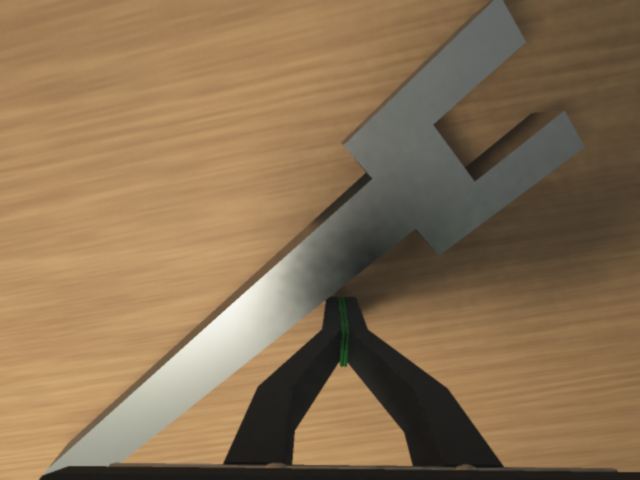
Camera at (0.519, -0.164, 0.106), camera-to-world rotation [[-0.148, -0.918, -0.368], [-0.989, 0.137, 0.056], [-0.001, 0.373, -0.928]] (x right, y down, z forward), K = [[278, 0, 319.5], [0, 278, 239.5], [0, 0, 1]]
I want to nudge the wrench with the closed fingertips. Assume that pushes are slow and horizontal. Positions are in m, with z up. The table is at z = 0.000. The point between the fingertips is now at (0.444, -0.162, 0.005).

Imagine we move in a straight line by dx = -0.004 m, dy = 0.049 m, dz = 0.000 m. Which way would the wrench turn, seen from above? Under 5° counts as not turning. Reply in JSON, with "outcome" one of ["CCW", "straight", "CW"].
{"outcome": "straight"}

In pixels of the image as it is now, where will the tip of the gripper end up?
(234, 332)

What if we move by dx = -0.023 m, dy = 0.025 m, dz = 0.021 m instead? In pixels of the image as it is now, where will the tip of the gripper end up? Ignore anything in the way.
(288, 399)

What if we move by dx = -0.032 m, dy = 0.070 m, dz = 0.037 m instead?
(170, 466)

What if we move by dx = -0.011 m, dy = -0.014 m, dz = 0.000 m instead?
(374, 327)

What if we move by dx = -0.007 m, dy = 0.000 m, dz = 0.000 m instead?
(342, 325)

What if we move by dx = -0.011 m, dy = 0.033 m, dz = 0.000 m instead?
(271, 340)
